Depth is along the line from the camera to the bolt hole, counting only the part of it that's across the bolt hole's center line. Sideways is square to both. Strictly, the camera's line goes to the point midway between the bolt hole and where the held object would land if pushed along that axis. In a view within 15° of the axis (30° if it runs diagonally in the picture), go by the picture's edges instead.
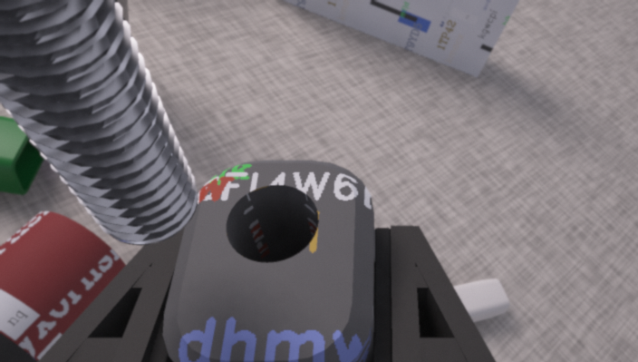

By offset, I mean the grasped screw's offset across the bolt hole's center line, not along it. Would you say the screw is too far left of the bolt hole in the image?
Yes

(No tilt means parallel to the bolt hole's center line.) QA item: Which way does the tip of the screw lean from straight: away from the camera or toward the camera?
The tip leans 5° away from the camera.

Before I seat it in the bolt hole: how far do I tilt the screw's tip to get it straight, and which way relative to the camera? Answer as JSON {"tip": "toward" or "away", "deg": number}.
{"tip": "toward", "deg": 5}

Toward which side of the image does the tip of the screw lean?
Left

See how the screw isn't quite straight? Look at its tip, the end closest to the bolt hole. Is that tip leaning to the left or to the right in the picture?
Left

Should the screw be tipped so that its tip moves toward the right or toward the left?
Its tip should move toward the right.
